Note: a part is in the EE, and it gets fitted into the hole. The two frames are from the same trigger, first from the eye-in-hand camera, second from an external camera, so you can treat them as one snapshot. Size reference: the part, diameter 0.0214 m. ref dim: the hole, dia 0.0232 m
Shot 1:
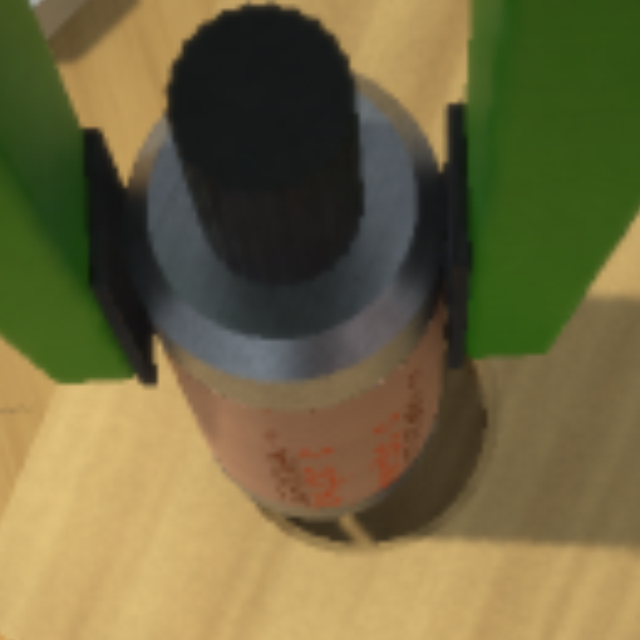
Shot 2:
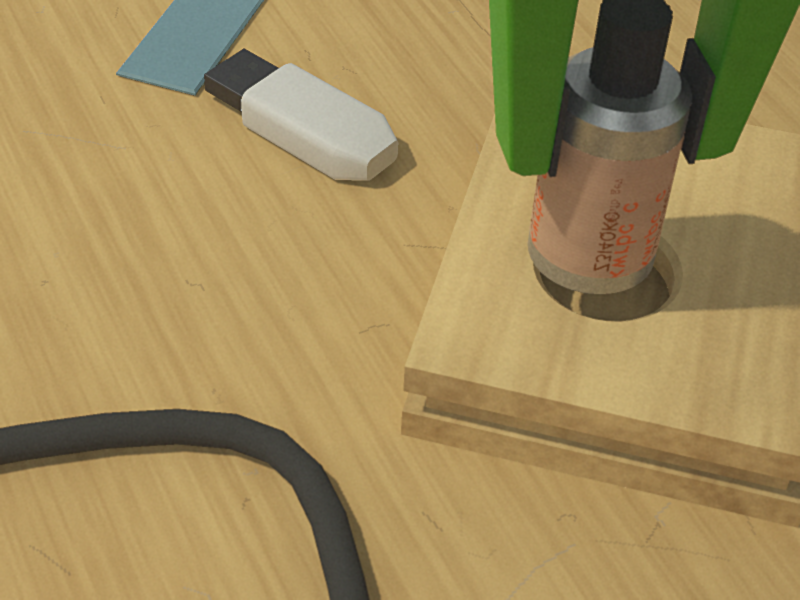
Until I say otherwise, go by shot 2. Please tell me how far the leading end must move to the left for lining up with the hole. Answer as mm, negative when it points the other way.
-3.3
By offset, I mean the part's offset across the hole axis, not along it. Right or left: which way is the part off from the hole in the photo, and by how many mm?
Left, 3.3 mm
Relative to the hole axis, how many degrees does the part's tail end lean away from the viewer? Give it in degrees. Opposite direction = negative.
+2
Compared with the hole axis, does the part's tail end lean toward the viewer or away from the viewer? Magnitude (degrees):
Away, 2°
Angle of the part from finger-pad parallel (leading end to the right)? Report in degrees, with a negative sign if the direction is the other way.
0
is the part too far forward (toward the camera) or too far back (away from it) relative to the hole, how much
too far forward, 1.2 mm
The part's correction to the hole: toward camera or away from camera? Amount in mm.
Away from camera, 1.2 mm.
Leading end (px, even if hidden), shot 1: (320, 407)
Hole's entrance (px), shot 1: (361, 415)
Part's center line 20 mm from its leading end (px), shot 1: (302, 316)
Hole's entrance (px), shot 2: (607, 266)
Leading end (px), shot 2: (589, 258)
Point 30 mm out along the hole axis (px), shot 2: (634, 131)
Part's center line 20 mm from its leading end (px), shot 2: (606, 166)
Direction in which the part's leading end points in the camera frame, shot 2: [-0.05, 0.71, 0.70]
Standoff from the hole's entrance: 2.4 mm
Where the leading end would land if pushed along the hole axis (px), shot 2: (587, 268)
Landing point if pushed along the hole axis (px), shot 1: (322, 415)
